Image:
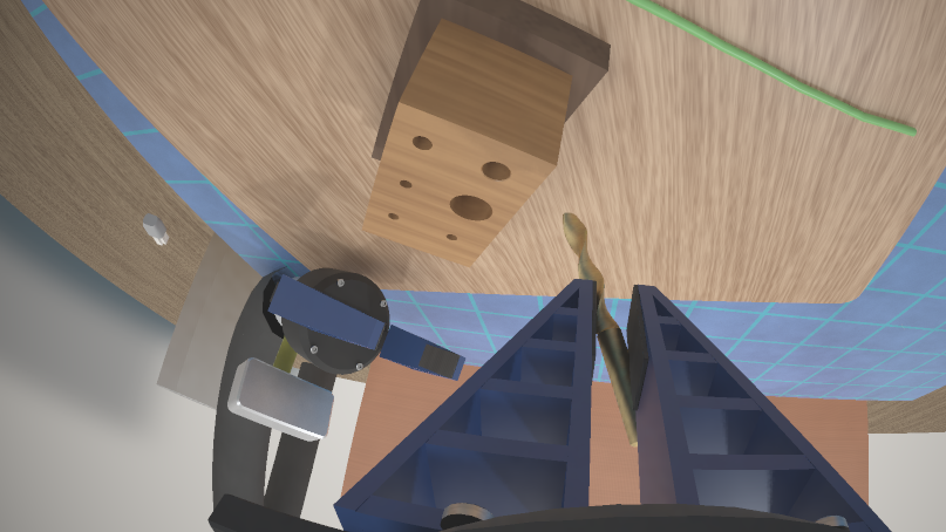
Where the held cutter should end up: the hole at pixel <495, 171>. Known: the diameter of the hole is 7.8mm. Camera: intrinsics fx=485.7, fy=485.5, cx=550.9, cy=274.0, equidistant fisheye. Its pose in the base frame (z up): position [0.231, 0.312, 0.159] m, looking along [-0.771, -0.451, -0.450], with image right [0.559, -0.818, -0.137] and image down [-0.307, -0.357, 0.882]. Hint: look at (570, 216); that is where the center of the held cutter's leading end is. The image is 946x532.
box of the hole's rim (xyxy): [481, 162, 510, 181]
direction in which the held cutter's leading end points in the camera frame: [-0.24, -0.85, 0.47]
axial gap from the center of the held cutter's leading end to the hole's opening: 5.6 mm
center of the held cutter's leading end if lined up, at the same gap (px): (491, 188)

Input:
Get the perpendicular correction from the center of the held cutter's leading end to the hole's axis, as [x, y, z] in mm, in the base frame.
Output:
[-4.2, 22.2, 0.0]

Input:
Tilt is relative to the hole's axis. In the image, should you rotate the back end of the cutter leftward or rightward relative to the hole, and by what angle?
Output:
Leftward, 21.3°

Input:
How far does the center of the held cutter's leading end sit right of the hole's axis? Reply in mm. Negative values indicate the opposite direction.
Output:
+21.8

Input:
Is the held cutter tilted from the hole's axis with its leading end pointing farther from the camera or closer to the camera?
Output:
farther

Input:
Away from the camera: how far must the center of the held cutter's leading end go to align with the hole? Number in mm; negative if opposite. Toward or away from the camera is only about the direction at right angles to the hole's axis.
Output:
-6.0

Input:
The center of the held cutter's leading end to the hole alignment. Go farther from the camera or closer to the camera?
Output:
closer

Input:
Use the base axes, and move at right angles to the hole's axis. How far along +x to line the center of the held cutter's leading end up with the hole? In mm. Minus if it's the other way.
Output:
-4.2

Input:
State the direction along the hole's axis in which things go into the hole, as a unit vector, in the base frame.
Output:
[0.00, 0.00, -1.00]

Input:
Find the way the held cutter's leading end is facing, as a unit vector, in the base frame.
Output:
[-0.24, 0.29, -0.93]

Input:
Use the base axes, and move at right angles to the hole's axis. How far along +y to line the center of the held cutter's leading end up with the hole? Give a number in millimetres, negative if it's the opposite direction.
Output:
+22.2
